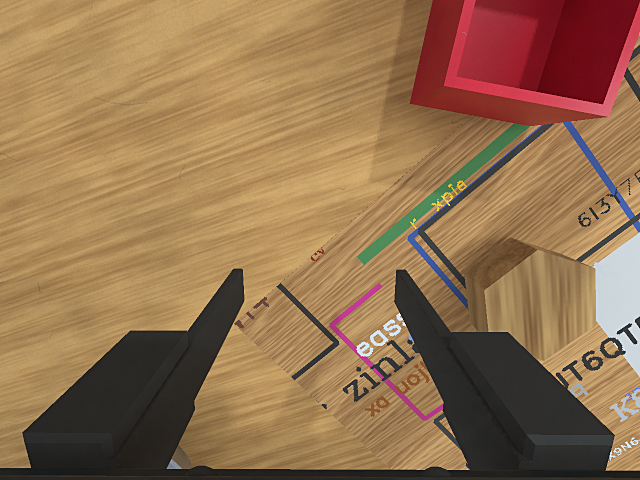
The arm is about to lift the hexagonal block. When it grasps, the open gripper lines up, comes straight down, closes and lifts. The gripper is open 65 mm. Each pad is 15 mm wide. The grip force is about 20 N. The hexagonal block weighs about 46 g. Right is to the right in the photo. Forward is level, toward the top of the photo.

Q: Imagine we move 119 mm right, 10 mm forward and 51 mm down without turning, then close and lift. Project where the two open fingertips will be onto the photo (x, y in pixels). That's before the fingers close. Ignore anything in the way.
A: (473, 234) and (587, 234)

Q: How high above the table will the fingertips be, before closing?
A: 9 mm

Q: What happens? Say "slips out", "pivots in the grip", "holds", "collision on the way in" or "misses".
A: slips out

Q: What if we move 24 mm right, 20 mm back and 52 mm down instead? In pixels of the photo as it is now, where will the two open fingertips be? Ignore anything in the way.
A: (305, 283) and (415, 284)
